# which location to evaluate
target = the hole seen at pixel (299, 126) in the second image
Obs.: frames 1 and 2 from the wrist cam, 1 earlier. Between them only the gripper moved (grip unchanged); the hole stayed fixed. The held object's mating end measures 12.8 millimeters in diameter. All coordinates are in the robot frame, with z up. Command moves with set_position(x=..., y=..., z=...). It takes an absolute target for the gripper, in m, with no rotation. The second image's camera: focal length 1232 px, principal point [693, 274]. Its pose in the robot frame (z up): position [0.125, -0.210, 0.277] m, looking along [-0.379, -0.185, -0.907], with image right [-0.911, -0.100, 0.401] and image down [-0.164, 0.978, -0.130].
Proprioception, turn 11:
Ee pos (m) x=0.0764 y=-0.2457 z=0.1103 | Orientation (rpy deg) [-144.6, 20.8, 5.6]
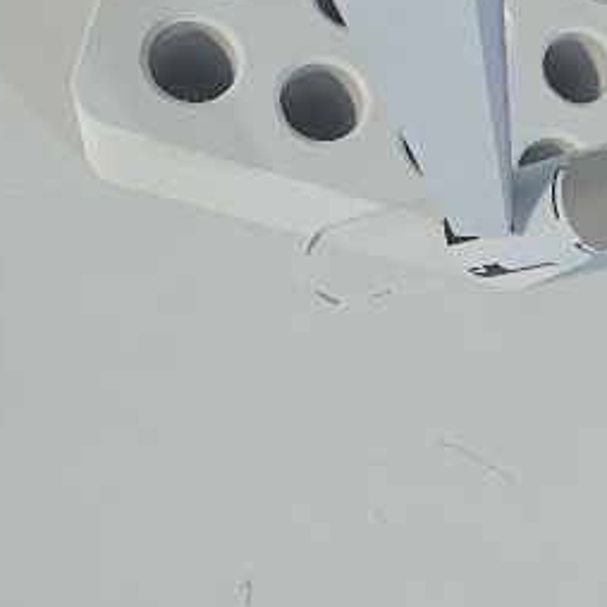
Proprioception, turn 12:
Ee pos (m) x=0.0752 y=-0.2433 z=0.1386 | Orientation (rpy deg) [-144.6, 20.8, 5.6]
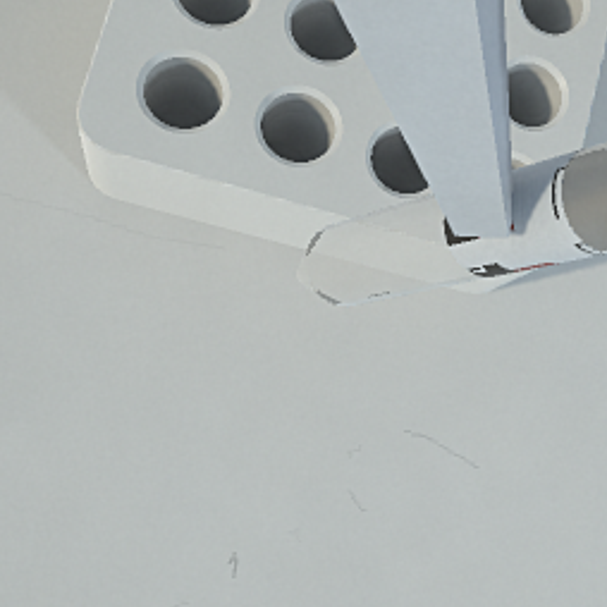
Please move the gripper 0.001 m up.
set_position(x=0.0752, y=-0.2433, z=0.1396)
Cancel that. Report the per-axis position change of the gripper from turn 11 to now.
x=-0.0012 y=0.0024 z=0.0283
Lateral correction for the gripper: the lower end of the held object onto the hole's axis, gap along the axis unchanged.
set_position(x=0.0777, y=-0.2755, z=0.1386)
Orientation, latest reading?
[-144.6, 20.8, 5.6]
